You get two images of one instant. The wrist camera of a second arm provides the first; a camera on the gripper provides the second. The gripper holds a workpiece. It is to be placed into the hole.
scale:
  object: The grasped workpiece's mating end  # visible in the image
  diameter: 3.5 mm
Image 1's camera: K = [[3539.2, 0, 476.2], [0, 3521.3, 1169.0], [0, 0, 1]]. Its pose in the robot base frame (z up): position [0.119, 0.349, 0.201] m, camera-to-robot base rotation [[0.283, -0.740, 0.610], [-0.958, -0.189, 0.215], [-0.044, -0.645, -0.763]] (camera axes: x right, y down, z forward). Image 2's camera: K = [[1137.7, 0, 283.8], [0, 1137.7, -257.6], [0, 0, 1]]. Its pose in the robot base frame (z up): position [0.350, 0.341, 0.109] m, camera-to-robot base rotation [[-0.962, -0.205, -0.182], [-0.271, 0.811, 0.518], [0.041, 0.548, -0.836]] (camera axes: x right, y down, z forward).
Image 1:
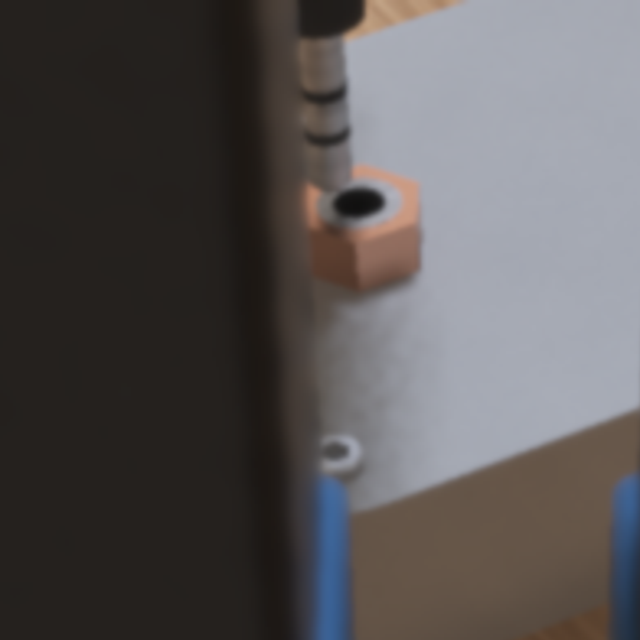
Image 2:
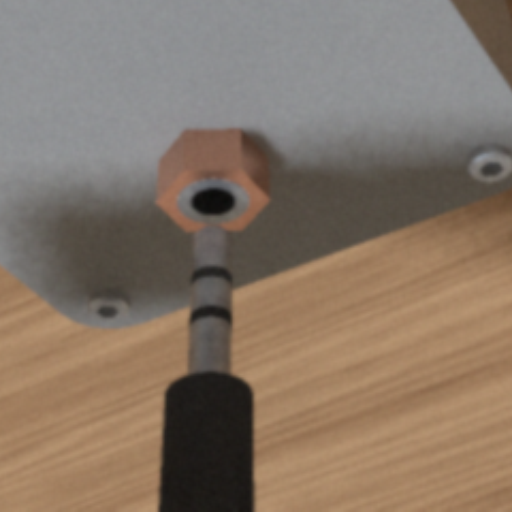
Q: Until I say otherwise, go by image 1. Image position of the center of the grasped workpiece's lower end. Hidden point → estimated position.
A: (330, 183)
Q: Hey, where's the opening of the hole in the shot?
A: (359, 203)
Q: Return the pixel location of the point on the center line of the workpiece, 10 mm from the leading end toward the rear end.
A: (321, 63)
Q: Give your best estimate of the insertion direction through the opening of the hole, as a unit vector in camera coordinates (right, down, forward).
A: [0.04, 0.64, 0.76]
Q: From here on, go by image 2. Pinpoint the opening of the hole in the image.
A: (213, 201)
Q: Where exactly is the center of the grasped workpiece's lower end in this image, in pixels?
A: (212, 233)
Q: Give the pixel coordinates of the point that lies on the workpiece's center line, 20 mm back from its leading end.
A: (207, 479)
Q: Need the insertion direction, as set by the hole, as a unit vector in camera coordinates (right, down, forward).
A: [-0.04, -0.55, 0.84]
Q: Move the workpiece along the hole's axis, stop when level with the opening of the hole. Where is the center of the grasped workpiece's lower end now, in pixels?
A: (213, 215)
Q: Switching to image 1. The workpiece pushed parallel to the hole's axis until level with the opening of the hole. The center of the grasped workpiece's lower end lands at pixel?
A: (331, 203)
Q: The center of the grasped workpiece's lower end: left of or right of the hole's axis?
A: left
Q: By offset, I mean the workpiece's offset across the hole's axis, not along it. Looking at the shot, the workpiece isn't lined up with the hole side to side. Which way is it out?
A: Left
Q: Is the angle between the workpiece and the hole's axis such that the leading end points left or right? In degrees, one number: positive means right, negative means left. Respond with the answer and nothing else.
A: -1
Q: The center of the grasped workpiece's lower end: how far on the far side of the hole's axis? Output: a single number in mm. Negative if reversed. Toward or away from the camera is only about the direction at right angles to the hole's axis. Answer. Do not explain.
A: +0.3
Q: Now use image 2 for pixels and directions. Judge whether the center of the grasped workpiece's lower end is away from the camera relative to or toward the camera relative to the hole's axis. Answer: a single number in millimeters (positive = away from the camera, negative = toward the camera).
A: +2.0
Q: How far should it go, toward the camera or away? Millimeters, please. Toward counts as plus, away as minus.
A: +2.0 mm
